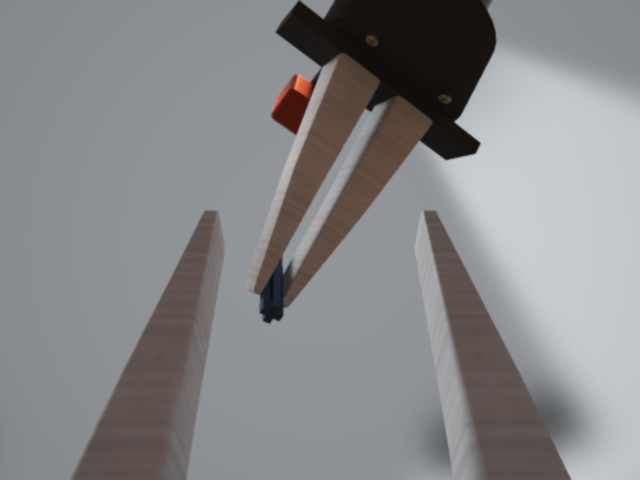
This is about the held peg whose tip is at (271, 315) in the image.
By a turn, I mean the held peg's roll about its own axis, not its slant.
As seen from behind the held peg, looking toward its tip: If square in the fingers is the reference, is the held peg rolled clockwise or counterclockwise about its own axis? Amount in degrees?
clockwise, 5.4 degrees

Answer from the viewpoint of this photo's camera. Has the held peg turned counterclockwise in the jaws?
yes
